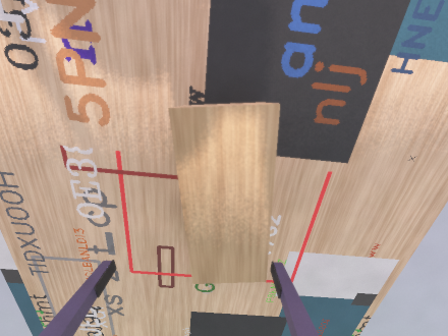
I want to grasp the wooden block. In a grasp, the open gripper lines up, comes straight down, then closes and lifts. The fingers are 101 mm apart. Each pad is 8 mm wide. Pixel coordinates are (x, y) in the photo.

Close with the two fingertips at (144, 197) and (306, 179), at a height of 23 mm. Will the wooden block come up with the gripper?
Yes
